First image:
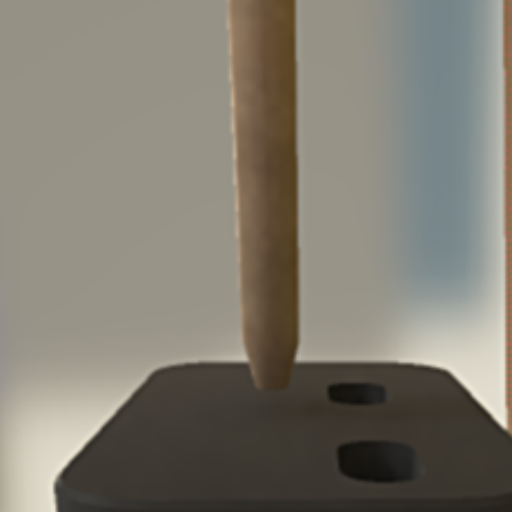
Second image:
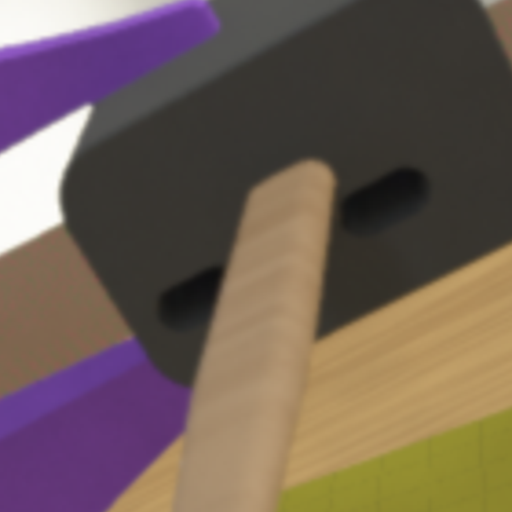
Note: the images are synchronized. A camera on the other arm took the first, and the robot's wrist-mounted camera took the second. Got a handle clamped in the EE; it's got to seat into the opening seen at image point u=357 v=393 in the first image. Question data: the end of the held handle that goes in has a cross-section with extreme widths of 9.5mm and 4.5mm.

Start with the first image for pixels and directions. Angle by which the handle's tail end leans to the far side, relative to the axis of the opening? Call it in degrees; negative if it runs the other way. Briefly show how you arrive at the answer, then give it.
If it were straight, the handle would be seen about 80° from end-on
It's seen about 73° from end-on
Its tail end leans 80 - 73 = 7° to the near side, so its leading end points to the far side
Answer: -7
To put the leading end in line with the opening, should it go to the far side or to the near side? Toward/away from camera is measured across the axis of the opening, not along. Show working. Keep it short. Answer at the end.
The first image: leading end at x=272, y=380, opening at x=357, y=393
The second image: leading end at x=293, y=180, opening at x=384, y=202
Let g be the gap along the axis, d the offset away from the first image's camera, and s the offset to the right in the first image
s ≈ -7.4 mm
In the first image it looks 0.9 mm out along the axis: 0.98 g + 0.19 d + 0.01 s = 0.9
In the second image it looks -8.5 mm across the axis (right is positive): 0.98 d + 0.18 s = -8.5
Solving: g = 2.4 mm, d = -7.3 mm
Answer: Far side
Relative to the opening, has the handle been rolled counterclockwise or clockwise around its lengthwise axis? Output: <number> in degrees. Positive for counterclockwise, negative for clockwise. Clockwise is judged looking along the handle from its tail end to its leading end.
1
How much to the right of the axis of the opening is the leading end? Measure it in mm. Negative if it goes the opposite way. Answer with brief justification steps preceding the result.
Leading end at x=272, y=380, opening at x=357, y=393
Gap along the axis ≈ 2.5 mm
Pushed straight in, it lands at x=273, y=409
Its miss has a component of 84.3 px left
Scale that way ≈ 11.33 px/mm
Offset = 84.3 / 11.33 = 7.4 mm
Answer: -7.4
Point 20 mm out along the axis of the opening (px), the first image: x=360, y=157
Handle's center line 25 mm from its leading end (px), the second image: x=273, y=273
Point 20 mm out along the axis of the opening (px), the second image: x=402, y=265
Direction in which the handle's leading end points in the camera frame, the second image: [0.09, -0.45, 0.89]
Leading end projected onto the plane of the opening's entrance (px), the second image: x=292, y=174
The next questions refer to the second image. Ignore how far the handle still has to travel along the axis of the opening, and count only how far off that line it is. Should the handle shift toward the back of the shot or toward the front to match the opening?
Toward the back
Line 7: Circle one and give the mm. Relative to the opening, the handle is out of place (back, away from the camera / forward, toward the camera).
Forward, toward the camera, 5.2 mm
